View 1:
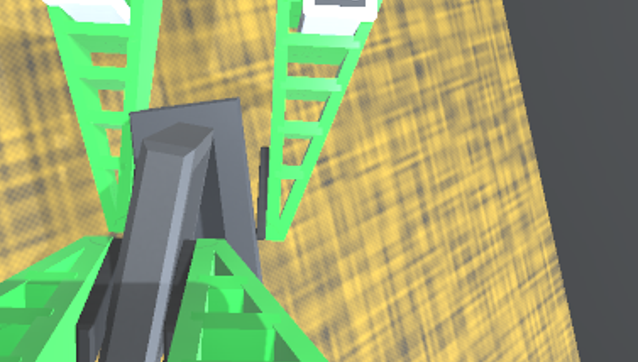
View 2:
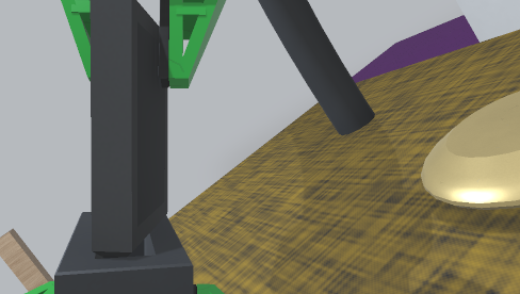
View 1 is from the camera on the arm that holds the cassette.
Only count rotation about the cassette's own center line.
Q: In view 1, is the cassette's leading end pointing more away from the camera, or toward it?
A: Away
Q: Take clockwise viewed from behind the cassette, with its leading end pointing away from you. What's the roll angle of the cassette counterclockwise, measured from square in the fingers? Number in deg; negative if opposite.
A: -8
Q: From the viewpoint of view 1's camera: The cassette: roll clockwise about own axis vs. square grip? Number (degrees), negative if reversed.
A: +8
